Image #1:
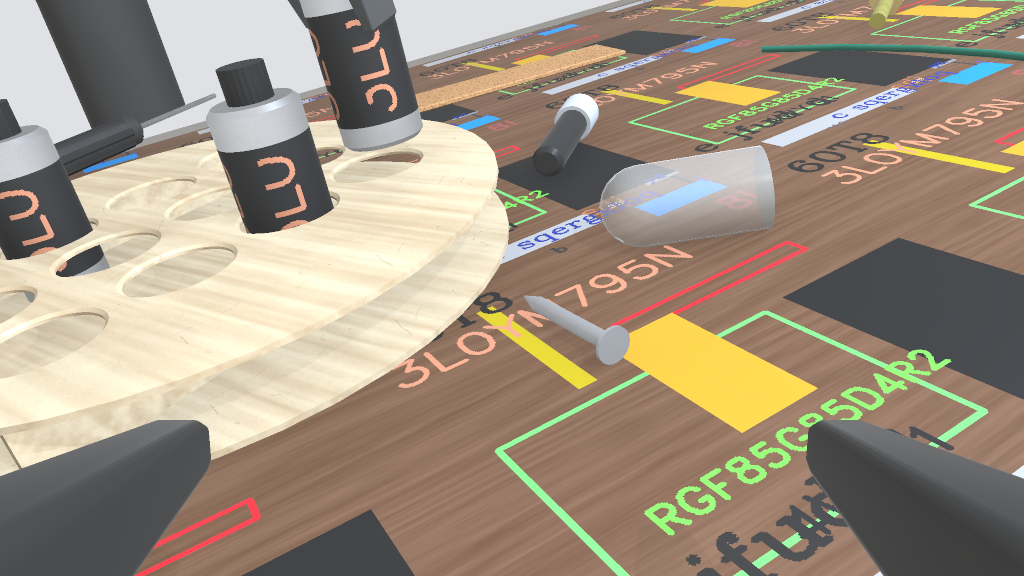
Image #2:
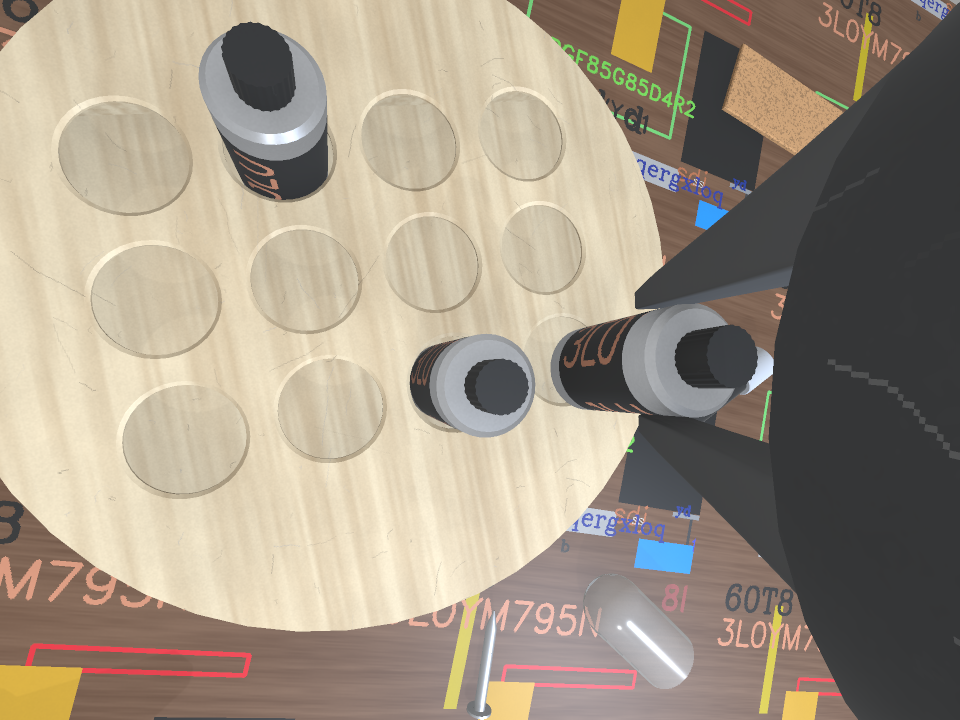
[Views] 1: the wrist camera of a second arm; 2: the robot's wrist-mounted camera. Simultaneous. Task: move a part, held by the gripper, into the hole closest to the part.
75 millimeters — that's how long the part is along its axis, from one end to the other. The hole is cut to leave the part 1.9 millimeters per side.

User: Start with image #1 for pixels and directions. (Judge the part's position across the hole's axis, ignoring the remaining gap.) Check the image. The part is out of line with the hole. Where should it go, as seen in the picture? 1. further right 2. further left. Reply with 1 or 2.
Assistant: 2
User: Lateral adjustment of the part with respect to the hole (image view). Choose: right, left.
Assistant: Left
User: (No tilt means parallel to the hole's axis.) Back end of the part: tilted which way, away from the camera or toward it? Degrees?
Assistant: Away from the camera, 2°
